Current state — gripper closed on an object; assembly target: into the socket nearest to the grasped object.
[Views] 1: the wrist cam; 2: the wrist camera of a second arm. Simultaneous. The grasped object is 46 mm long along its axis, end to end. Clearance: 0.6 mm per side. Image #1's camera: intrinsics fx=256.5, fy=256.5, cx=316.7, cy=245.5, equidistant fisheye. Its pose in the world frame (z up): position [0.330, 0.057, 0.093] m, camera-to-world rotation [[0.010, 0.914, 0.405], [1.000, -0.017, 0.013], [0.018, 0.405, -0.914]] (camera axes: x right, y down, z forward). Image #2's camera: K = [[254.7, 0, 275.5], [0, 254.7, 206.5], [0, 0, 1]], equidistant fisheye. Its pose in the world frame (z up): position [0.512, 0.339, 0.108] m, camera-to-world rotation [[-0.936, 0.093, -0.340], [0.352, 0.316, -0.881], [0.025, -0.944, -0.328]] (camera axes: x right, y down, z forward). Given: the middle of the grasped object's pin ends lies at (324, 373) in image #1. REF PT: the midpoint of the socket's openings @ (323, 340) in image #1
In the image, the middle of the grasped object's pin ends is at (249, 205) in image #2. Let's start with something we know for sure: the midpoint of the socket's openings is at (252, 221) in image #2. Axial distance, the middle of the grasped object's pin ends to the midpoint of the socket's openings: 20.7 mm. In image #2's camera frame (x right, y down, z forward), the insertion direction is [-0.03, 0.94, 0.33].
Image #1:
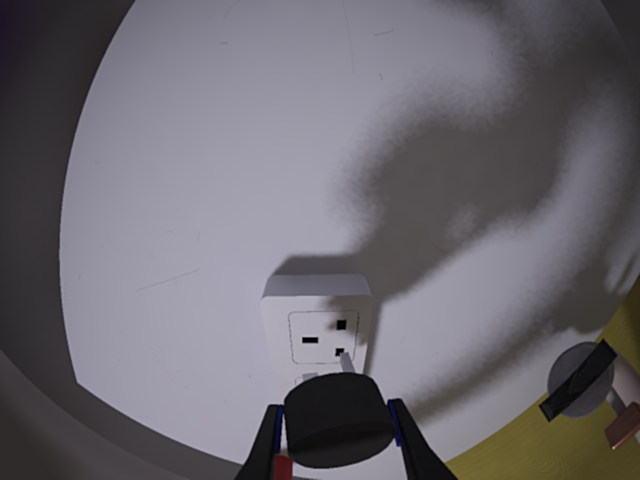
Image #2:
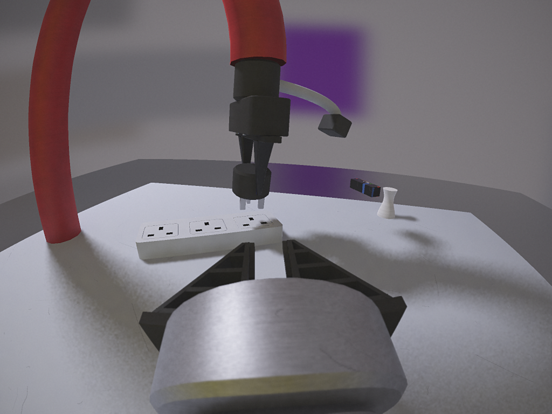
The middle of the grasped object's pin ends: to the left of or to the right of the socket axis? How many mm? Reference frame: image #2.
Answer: 4.1 mm left

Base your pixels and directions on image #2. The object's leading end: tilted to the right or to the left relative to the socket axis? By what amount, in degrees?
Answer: 4.5° left

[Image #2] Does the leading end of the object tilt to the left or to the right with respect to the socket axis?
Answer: Left

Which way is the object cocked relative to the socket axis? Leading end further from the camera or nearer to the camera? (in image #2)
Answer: Further

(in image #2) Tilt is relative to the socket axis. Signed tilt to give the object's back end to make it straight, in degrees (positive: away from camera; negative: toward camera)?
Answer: +7.1°
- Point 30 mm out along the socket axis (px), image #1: (326, 382)
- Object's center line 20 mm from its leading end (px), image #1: (332, 404)
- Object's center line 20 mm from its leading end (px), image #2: (250, 189)
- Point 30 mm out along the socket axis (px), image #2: (252, 197)
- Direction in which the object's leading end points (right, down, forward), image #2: [-0.11, 0.89, 0.43]
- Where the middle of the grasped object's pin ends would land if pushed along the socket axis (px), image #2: (249, 221)
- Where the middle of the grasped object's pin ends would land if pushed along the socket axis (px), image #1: (323, 345)

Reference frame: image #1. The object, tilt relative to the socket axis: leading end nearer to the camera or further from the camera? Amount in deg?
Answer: 2.2° further

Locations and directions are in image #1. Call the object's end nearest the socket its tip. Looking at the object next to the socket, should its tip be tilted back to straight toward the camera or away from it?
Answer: Its tip should be tilted back toward the camera.
